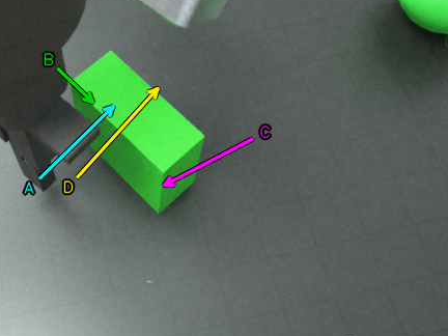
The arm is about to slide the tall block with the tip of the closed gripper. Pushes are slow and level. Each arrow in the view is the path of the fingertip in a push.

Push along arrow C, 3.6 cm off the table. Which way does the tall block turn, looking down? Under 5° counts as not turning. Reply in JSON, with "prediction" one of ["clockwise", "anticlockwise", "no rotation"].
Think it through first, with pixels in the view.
The push goes from (252, 139) to (164, 185).
In the view, it goes mostly left.
The center of mass is at (135, 135). Projected to the push's height, it's at (135, 130).
The push's line passes below the center of mass.
Pushing left, below the center of mass, turns it clockwise.
Answer: {"prediction": "clockwise"}
